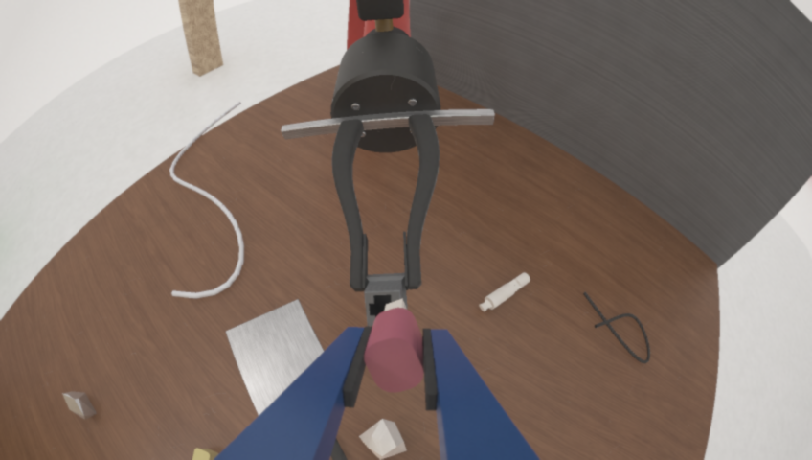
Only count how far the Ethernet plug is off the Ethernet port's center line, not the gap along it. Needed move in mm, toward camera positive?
-2 mm

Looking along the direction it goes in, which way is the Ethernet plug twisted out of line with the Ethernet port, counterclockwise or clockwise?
It's twisted 18° counterclockwise out of line.

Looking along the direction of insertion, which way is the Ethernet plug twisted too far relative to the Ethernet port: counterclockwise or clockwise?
counterclockwise

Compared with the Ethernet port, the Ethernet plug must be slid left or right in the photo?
Left

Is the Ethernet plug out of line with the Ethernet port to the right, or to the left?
right
